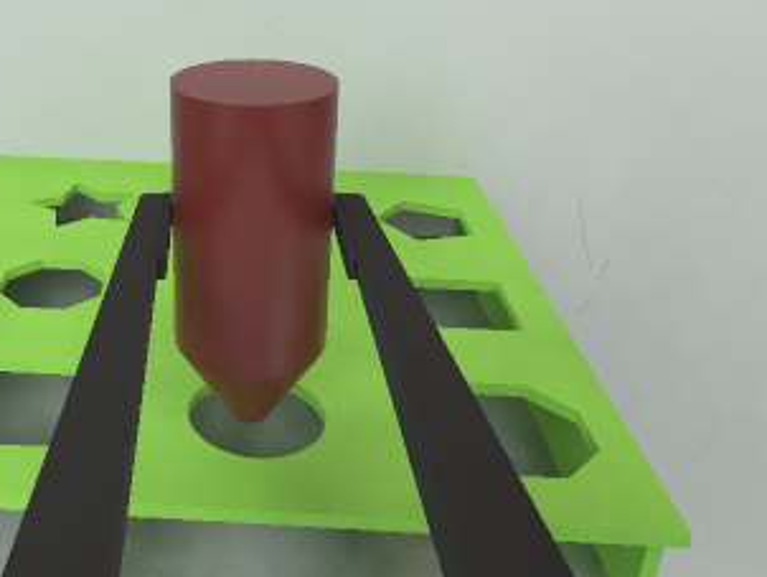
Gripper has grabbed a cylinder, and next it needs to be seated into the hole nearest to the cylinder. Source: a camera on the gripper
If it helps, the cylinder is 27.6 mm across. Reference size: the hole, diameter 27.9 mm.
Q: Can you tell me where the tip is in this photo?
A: (249, 411)
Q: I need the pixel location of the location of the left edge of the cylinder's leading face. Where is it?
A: (229, 410)
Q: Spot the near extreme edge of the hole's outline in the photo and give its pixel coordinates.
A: (254, 458)
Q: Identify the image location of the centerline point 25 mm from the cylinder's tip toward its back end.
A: (250, 294)
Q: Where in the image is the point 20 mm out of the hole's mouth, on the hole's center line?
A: (262, 327)
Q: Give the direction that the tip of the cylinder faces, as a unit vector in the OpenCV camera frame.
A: [0.01, 0.93, 0.37]
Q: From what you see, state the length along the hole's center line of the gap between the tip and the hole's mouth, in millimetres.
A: 7.5 mm
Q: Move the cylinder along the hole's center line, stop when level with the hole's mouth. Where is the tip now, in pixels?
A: (247, 444)
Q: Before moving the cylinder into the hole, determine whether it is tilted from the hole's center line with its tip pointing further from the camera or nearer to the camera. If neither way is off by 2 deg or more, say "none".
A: none
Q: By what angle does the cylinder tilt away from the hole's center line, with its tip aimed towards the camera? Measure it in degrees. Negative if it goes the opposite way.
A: 0
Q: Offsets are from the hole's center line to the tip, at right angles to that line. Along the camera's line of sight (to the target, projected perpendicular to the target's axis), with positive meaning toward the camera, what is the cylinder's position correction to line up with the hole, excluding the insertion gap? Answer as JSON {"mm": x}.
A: {"mm": -10.0}
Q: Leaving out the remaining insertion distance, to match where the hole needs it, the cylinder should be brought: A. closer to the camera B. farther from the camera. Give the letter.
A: B
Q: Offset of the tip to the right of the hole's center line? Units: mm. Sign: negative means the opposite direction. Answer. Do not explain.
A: -1.5
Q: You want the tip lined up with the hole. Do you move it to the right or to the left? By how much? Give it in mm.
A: right, 1.5 mm
